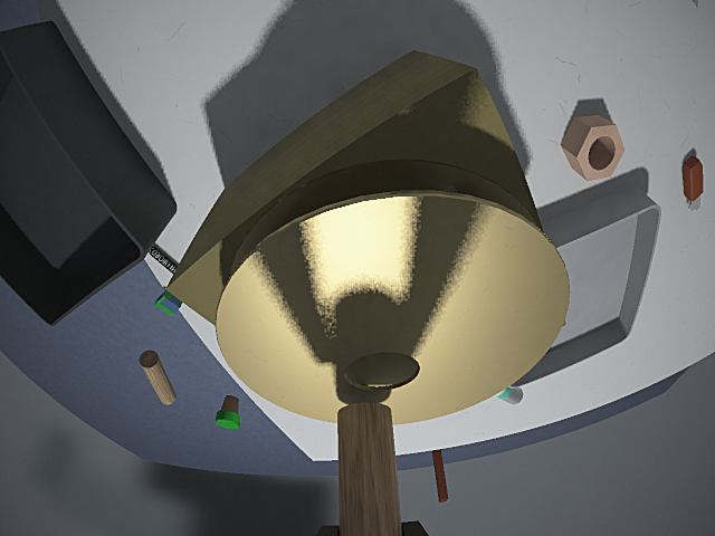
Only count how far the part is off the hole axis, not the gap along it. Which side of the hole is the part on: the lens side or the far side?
the far side
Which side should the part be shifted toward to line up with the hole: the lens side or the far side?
the lens side
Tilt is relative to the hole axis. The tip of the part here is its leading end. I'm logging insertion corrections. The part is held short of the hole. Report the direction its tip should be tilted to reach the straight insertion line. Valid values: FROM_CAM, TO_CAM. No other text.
FROM_CAM
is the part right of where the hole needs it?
no
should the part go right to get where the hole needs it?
yes
